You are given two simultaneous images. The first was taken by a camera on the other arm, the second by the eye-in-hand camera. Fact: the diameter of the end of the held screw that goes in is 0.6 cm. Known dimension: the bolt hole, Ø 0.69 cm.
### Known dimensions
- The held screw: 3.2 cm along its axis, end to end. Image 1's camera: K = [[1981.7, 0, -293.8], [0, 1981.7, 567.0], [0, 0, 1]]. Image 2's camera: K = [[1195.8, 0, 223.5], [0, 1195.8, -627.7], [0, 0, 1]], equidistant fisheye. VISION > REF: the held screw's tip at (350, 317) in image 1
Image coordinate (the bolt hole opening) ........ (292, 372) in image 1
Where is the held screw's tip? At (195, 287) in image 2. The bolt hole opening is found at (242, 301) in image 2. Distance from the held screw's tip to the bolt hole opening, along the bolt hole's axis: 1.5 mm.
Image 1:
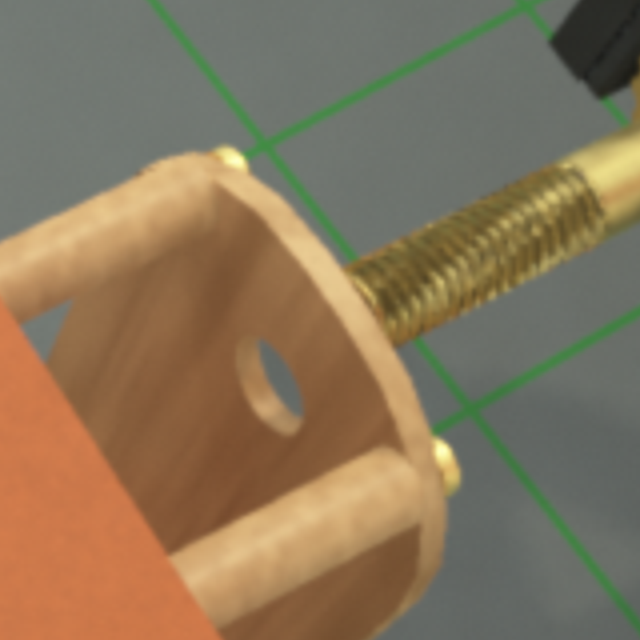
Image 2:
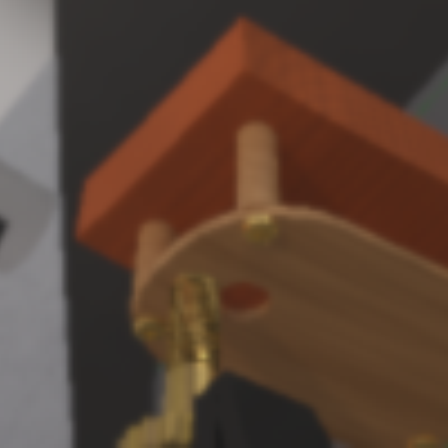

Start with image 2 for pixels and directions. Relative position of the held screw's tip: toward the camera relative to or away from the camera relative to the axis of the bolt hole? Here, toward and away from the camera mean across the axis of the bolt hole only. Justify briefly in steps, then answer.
Image 2: tip at (195, 287), bolt hole at (242, 301)
Image 1: tip at (350, 317), bolt hole at (292, 372)
Let g be the gap along the axis, d the offset away from image 2's camera, and s the offset to the right in image 2
s ≈ -5.7 mm
In image 2 it looks -1.9 mm out along the axis: 0.68 g + 0.73 d + 0.02 s = -1.9
In image 1 it looks 4.5 mm out along the axis: 0.89 g - 0.18 d - 0.43 s = 4.5
Solving: g = 1.5 mm, d = -3.9 mm
Answer: Toward
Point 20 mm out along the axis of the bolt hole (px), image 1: (544, 244)
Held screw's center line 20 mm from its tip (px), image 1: (613, 184)
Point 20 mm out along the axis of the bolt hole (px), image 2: (245, 412)
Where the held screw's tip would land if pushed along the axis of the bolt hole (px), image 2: (195, 280)
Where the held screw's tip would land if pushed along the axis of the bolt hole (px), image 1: (329, 328)
